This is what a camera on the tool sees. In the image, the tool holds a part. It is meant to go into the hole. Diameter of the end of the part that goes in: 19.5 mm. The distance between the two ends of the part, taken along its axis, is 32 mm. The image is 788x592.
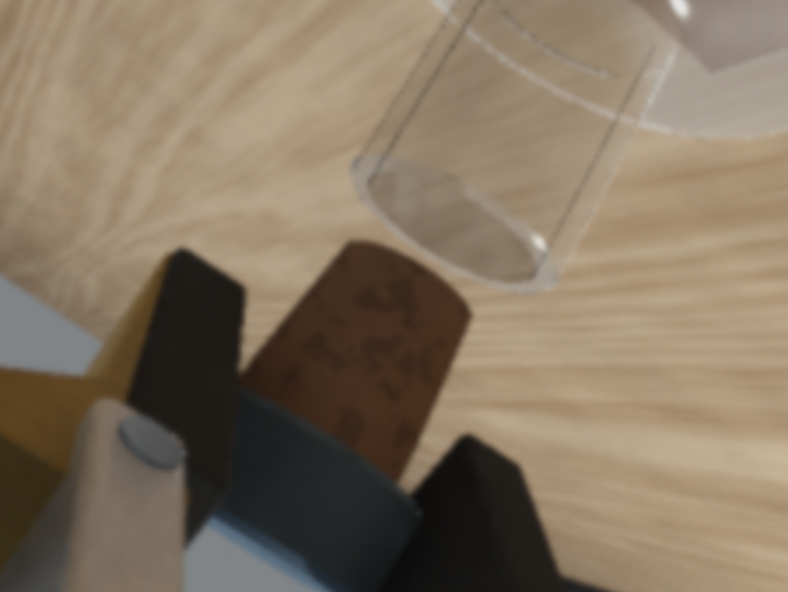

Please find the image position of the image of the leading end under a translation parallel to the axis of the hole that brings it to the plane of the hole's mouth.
(436, 233)
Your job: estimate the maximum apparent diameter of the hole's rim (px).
191 px
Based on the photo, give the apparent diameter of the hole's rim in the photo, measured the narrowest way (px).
66 px
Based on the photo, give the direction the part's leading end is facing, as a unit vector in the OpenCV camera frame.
[0.52, -0.83, 0.22]
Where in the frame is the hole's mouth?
(451, 229)
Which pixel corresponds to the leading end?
(407, 283)
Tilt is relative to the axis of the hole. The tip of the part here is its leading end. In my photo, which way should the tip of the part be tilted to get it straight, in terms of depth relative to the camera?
Toward the camera
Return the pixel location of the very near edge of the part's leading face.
(419, 262)
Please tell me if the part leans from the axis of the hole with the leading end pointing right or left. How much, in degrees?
right, 0.8 degrees
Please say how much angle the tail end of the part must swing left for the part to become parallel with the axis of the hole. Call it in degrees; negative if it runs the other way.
-0.8
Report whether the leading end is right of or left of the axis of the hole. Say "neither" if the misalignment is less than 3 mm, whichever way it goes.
neither
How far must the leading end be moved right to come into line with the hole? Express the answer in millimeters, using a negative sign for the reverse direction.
+1.1
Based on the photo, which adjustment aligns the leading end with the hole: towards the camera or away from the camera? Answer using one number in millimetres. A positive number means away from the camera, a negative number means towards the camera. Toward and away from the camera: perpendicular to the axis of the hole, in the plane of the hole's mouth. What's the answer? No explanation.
-3.4
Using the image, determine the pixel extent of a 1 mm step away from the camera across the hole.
3.2
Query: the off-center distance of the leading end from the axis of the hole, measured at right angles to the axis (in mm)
3.6 mm
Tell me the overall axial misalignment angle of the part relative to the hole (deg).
2.1 degrees
